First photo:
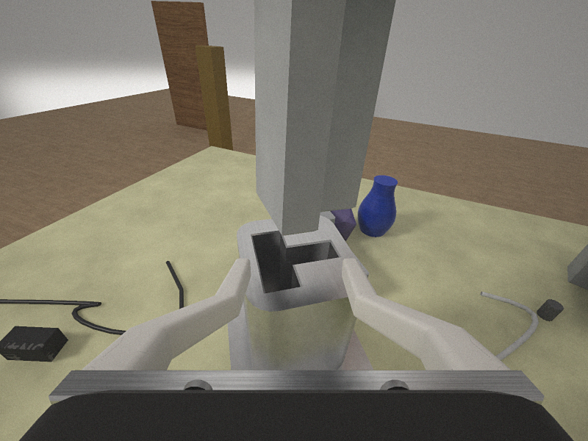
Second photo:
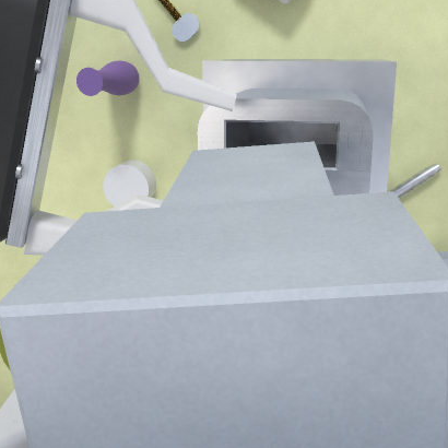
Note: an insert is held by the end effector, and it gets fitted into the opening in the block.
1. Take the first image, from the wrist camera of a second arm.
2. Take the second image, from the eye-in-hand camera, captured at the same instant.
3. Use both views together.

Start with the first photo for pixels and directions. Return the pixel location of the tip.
(310, 208)
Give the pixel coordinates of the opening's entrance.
(297, 253)
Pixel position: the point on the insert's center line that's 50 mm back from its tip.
(323, 75)
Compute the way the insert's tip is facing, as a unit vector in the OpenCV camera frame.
[-0.06, 0.87, 0.49]
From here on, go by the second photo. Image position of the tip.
(257, 203)
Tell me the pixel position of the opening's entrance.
(279, 178)
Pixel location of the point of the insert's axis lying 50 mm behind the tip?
(254, 258)
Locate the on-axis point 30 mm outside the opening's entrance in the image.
(271, 196)
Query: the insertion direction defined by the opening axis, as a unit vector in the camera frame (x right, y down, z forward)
[0.14, -0.31, 0.94]
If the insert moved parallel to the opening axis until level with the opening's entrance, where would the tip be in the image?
(267, 185)
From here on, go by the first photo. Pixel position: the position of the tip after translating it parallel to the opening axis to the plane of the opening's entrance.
(305, 259)
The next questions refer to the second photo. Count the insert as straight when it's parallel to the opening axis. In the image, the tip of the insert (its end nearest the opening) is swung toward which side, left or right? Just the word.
left
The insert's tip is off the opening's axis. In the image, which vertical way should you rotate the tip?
Down
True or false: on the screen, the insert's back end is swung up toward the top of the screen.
False
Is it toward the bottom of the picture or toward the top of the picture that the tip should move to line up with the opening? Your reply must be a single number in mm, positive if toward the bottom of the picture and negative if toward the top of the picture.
-3
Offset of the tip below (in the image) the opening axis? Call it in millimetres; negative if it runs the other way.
+3
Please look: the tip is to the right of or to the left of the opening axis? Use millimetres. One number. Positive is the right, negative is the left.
-5
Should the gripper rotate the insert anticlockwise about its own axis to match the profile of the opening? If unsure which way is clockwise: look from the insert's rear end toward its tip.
no
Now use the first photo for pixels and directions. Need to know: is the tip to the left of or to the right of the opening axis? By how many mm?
right, 4 mm
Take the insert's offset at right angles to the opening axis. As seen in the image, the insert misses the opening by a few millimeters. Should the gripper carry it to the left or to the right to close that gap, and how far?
To the left, 4 mm
